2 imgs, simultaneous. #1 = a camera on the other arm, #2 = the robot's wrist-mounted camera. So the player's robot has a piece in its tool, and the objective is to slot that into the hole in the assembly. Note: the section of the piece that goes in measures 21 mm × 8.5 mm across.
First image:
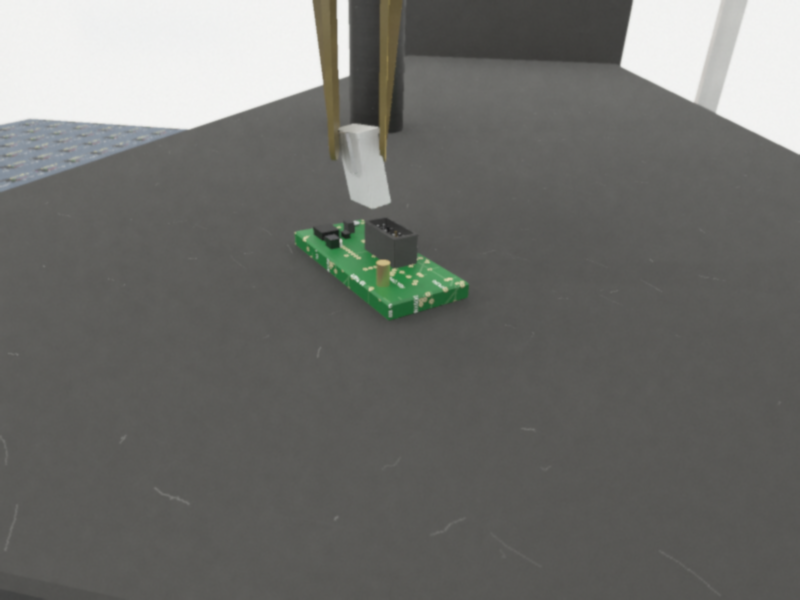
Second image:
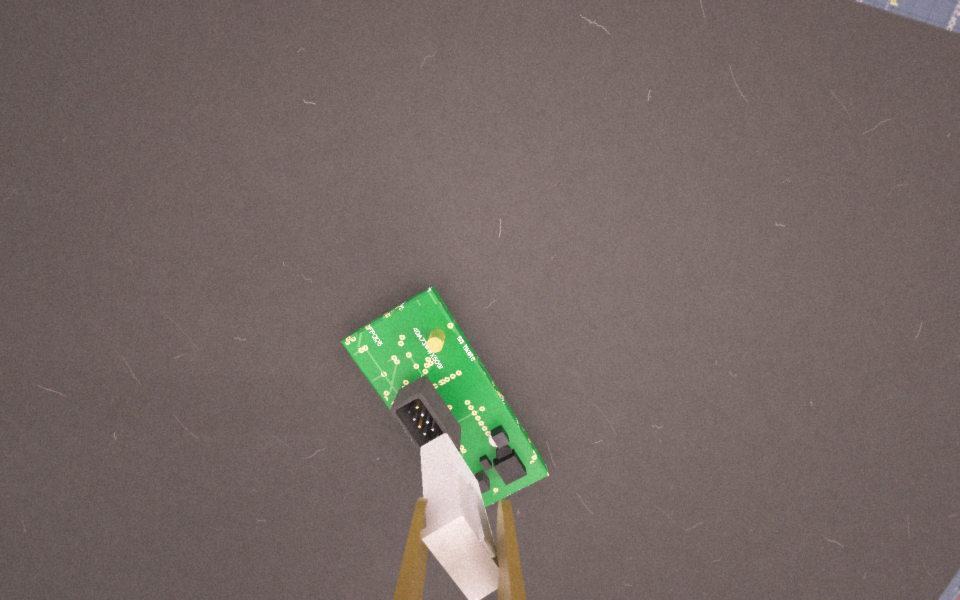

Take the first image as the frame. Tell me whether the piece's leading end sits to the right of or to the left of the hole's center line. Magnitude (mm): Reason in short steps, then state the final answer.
Leading end at [370, 201], hole at [390, 227]
Gap along the axis ≈ 8.8 mm
Pushed straight in, it lands at [370, 222]
Its miss has a component of 20.2 px to the left
Scale that way ≈ 2.47 px/mm
Offset = 20.2 / 2.47 = 8.2 mm
Answer: left, 8.2 mm
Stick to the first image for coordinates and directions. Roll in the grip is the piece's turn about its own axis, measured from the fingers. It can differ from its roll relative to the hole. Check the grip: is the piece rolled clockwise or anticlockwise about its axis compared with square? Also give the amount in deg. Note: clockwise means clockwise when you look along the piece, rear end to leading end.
anticlockwise, 29°
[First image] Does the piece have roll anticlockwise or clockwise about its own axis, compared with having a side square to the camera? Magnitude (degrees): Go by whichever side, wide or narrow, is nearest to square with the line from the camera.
anticlockwise, 23°
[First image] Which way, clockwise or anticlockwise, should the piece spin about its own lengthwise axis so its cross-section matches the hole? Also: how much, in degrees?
anticlockwise, 4°
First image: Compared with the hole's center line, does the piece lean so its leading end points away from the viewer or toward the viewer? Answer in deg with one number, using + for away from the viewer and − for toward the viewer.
-1
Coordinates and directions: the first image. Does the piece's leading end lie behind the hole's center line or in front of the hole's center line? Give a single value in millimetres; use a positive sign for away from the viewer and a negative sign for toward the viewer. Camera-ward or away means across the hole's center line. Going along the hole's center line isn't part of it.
5.2
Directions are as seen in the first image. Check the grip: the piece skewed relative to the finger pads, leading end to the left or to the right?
right
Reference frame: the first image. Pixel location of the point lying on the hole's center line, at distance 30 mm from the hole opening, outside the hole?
[391, 150]
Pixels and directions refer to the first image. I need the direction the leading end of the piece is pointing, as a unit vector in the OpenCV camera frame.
[0.17, 0.87, 0.46]
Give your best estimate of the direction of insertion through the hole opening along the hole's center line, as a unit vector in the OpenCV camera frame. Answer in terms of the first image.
[-0.03, 0.88, 0.47]
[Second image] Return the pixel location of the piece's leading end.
[449, 465]
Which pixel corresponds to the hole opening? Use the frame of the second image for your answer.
[425, 431]
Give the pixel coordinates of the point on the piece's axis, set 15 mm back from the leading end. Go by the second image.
[457, 508]
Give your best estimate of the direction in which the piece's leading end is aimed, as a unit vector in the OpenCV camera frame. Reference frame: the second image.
[-0.21, -0.24, 0.95]
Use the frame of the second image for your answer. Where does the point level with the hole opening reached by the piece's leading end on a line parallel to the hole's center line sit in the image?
[451, 445]
